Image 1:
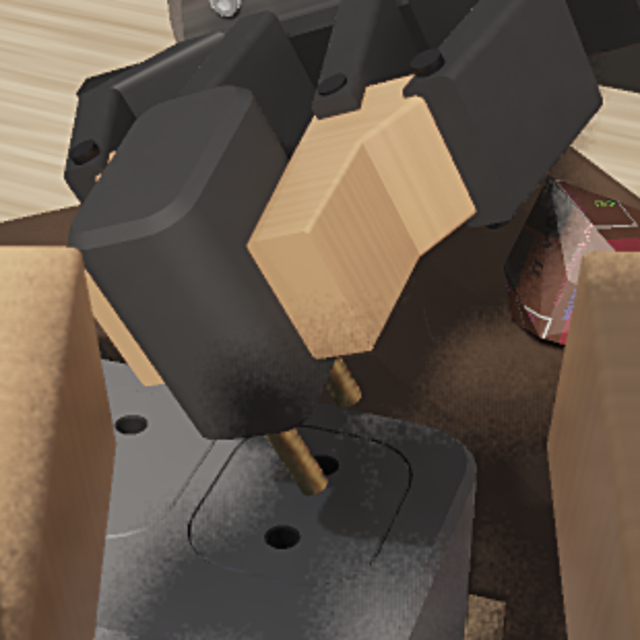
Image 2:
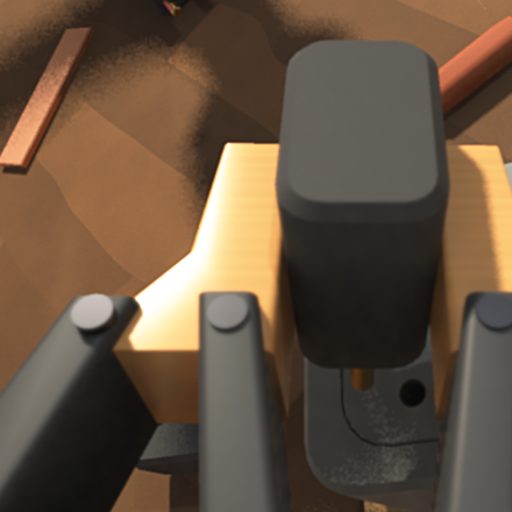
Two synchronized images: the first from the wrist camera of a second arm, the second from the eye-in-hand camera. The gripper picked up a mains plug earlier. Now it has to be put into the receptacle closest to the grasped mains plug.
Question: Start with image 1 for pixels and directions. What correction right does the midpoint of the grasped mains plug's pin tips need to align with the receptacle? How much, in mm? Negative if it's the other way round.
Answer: -5

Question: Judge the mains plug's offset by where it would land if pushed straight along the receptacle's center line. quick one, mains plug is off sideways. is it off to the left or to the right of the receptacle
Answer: to the right

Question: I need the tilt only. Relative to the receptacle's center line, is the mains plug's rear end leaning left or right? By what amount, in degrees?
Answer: left, 25.5°

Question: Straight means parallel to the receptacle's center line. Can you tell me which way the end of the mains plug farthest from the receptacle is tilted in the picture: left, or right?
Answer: Left

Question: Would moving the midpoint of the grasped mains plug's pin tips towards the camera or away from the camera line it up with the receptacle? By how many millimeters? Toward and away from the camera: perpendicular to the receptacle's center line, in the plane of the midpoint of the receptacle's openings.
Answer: away, 1 mm

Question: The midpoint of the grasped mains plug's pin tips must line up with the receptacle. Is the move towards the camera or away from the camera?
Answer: away

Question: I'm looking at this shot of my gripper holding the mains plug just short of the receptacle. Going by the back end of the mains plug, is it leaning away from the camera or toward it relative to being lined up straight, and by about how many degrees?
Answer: Toward the camera, 1.9°

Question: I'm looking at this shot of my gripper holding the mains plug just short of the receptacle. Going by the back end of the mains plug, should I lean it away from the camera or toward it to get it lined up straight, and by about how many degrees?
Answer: Away from the camera, 1.9°

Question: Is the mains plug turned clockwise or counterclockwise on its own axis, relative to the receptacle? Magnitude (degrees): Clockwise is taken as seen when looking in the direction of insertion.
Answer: 0.0°

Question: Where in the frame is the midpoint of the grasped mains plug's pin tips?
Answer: (333, 443)

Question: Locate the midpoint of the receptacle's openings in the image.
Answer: (302, 500)

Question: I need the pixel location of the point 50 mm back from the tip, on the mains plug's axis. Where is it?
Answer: (174, 187)

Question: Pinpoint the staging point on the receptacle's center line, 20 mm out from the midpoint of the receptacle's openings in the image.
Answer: (300, 400)

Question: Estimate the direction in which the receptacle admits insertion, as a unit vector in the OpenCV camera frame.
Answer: [-0.02, 0.77, 0.64]

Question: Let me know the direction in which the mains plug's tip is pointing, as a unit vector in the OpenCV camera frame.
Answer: [0.41, 0.67, 0.62]

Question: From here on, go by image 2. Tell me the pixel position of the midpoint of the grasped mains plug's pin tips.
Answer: (362, 335)

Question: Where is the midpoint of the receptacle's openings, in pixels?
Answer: (409, 347)

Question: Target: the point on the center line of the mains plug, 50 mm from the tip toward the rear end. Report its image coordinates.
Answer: (362, 142)

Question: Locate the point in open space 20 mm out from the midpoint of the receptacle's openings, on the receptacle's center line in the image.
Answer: (371, 314)

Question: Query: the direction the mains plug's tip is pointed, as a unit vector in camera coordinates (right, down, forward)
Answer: [-0.03, 0.60, 0.80]

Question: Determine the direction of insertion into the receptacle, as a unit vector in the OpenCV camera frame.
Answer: [0.37, 0.40, 0.84]

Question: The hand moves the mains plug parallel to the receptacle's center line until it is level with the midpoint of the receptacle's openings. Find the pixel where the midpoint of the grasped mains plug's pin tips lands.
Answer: (386, 354)

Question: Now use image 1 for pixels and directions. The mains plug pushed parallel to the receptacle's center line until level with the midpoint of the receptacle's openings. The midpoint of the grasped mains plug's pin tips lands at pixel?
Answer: (333, 504)
